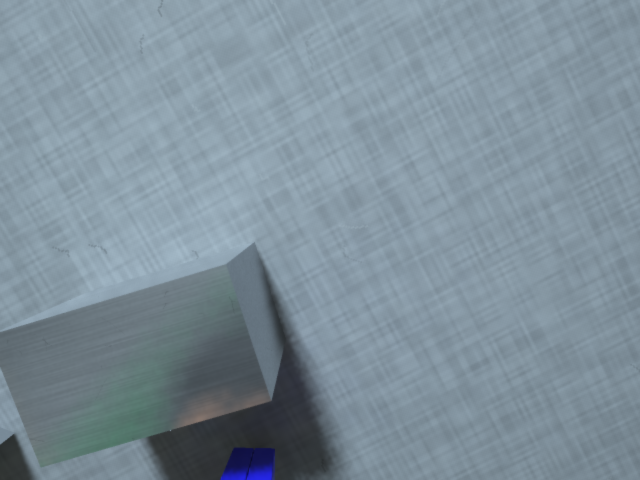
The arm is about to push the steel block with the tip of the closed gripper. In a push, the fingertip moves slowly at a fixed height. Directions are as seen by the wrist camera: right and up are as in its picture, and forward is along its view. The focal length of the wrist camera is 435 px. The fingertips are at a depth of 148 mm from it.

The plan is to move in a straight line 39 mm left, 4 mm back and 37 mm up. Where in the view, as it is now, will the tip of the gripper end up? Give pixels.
(134, 359)

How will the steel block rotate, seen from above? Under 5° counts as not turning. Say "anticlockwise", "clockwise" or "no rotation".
clockwise
